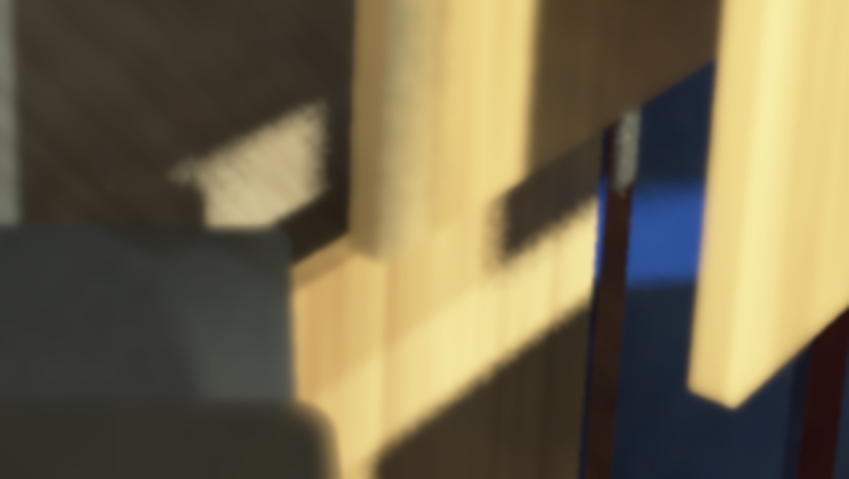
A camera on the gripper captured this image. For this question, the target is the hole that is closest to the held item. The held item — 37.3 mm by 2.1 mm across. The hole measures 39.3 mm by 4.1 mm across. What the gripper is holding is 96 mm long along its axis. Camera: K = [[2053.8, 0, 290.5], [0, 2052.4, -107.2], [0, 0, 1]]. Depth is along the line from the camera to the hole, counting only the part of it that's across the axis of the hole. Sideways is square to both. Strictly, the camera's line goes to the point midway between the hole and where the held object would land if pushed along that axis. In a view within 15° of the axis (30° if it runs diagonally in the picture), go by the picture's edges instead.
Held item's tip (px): x=578, y=312
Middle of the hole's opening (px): x=601, y=305
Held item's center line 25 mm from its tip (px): x=392, y=449
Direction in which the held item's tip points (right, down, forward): [0.63, -0.24, 0.74]
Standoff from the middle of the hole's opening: 2 mm
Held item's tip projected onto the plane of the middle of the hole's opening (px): x=589, y=304
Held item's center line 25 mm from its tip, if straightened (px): x=392, y=449

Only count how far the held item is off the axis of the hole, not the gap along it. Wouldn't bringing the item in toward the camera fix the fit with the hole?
Yes

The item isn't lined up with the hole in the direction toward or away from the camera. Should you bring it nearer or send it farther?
Nearer

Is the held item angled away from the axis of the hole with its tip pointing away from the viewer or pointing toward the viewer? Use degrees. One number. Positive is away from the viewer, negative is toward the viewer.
0

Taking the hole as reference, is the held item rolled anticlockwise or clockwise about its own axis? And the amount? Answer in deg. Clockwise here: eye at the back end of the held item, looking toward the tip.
0 degrees

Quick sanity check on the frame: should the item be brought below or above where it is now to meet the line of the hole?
Below

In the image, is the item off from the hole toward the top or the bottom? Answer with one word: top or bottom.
top
